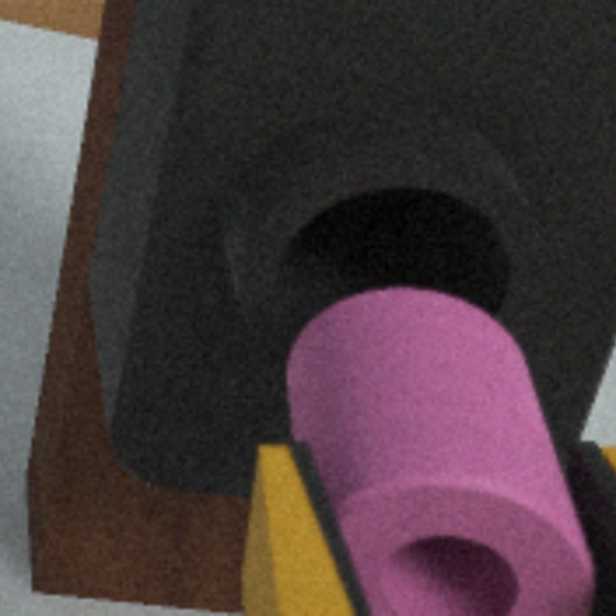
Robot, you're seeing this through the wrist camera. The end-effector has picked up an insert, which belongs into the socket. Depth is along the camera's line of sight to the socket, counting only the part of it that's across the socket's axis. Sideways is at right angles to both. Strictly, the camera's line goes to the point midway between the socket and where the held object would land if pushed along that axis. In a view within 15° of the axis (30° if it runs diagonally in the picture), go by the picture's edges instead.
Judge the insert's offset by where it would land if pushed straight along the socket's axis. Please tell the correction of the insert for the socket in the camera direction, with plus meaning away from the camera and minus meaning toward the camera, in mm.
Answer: -4.2 mm
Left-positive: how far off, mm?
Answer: 2.7 mm
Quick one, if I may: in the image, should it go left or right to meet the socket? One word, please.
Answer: right
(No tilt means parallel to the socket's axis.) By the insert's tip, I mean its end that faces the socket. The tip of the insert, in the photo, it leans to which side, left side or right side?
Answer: right
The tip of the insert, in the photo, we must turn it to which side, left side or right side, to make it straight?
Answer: left
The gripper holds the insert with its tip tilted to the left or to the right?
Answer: The tip is tilted to the right.
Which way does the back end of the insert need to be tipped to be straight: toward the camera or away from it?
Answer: The back end needs to be tipped away from the camera.
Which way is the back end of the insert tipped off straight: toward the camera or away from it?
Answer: The back end is tipped toward the camera.
